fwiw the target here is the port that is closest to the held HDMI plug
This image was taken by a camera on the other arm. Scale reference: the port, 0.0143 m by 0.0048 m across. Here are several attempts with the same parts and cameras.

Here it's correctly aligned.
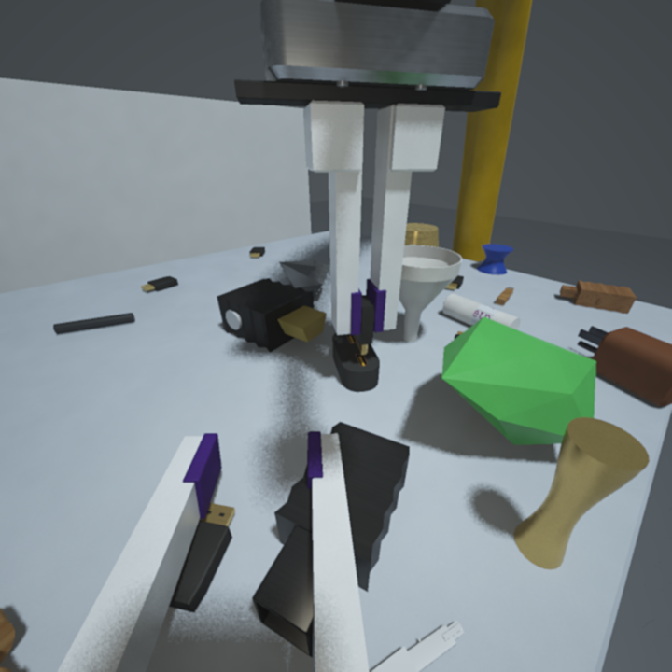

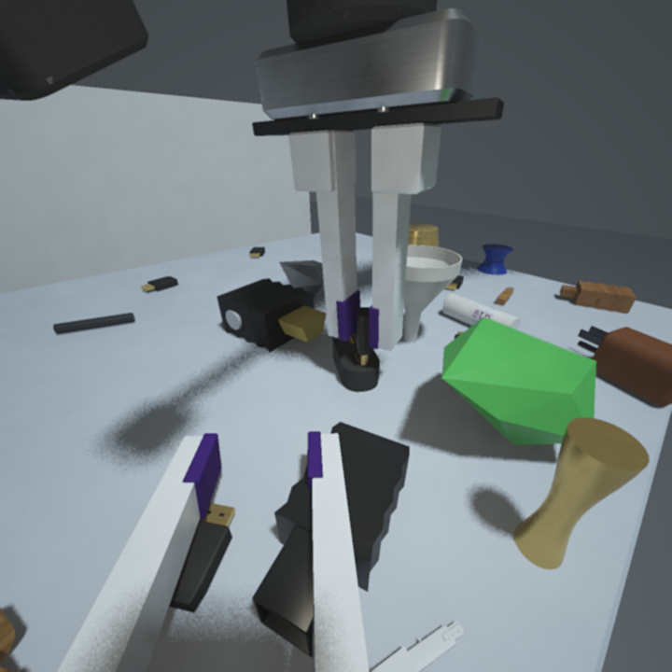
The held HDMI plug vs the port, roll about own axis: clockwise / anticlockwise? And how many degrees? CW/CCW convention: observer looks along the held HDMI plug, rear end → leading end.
Clockwise, 10 degrees

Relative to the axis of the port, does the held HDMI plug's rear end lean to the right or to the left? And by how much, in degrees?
Left, 1 degree

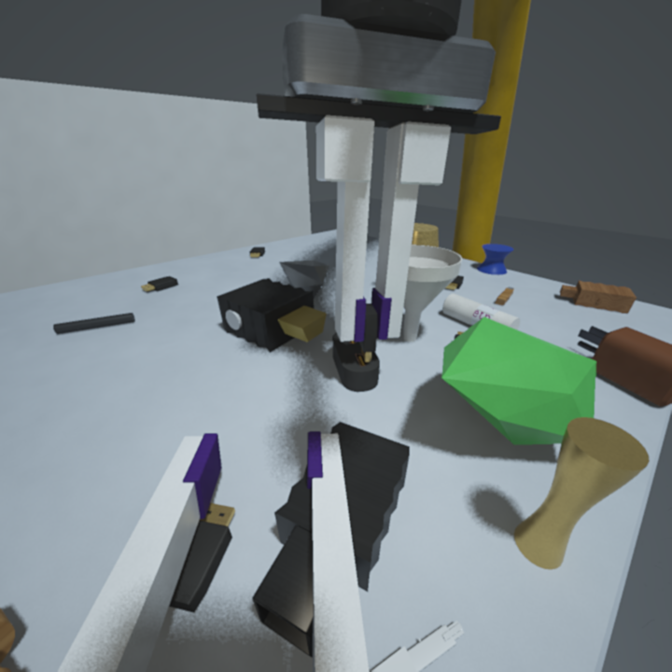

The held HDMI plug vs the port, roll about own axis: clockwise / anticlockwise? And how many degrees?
Clockwise, 4 degrees

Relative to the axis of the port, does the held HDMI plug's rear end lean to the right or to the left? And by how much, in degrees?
Left, 1 degree

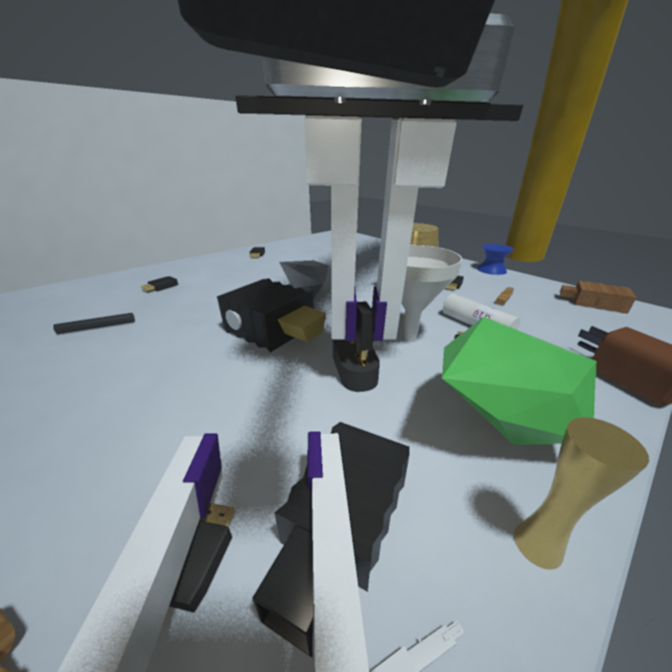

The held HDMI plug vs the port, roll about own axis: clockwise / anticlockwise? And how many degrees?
0 degrees

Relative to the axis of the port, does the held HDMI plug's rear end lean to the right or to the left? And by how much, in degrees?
Right, 1 degree

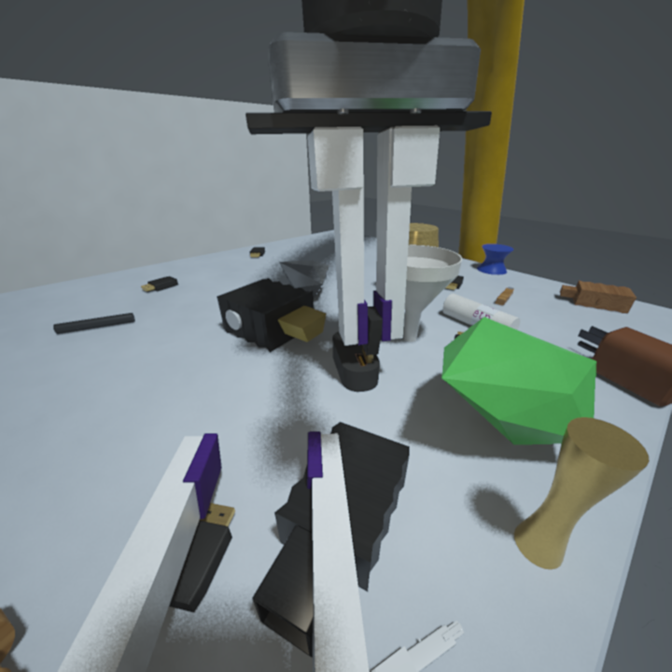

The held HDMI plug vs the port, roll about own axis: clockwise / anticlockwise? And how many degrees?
0 degrees

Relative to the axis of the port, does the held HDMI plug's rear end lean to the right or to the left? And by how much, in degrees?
Right, 3 degrees

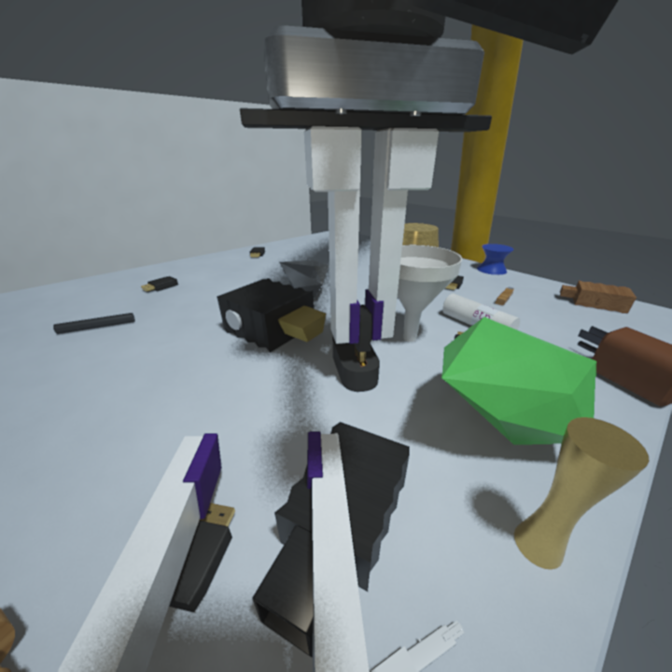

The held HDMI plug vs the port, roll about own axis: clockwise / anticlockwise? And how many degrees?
0 degrees

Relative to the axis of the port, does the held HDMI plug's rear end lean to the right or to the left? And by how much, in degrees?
0 degrees

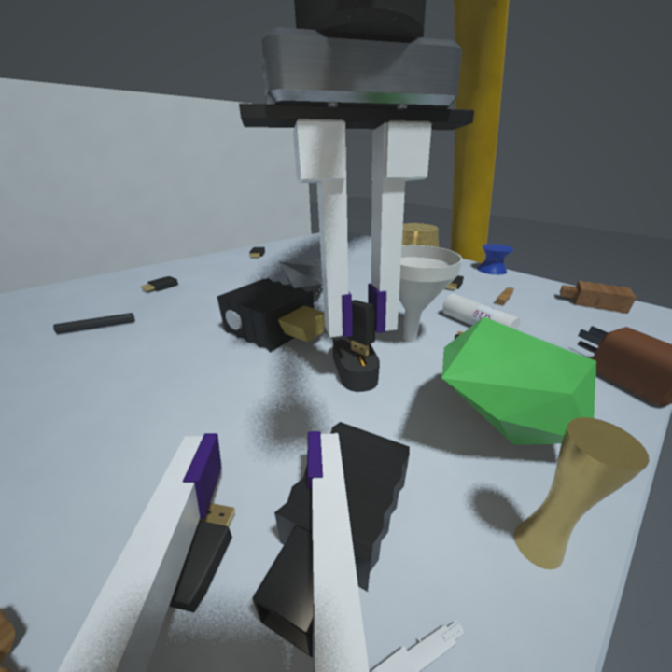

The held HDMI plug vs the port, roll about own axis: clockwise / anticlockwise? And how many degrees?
Anticlockwise, 32 degrees

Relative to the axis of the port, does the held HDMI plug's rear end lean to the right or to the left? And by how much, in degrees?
Left, 2 degrees

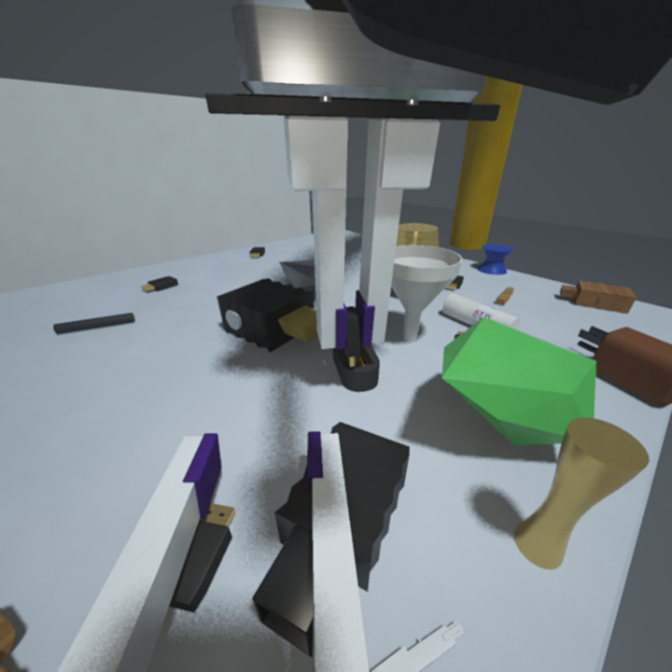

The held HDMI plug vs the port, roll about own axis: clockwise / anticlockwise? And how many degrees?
Clockwise, 6 degrees

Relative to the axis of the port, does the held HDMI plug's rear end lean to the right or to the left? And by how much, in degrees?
Left, 3 degrees
